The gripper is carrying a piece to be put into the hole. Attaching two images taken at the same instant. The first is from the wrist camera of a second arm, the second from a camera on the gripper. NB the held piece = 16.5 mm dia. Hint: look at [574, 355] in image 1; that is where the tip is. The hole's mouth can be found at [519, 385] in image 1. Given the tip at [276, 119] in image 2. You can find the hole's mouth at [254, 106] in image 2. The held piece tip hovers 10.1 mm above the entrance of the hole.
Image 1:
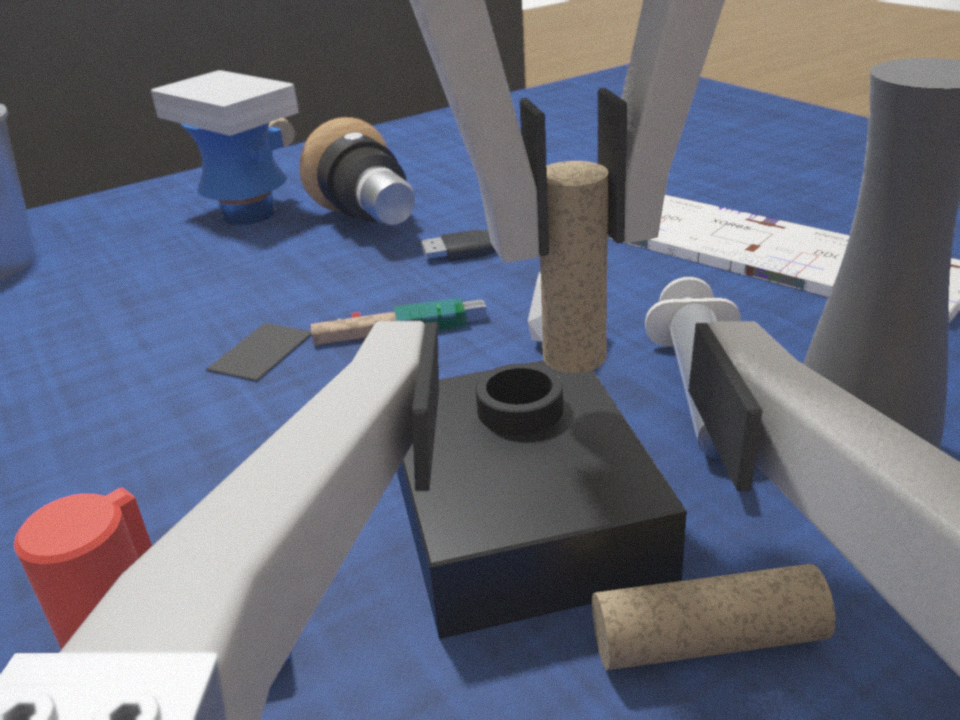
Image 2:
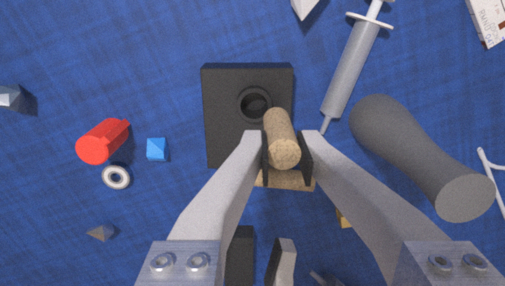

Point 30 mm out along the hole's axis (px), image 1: [513, 287]
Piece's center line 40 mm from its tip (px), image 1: [572, 213]
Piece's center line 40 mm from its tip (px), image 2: [281, 146]
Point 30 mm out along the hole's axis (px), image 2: [254, 121]
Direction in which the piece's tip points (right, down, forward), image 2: [0.00, -0.41, 0.91]
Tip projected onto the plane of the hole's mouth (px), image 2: [275, 114]
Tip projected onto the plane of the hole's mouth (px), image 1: [574, 387]

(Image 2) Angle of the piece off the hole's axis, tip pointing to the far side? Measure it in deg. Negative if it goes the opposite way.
0

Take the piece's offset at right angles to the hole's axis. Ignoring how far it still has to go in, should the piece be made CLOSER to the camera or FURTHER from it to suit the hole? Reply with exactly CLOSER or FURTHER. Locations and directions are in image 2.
CLOSER
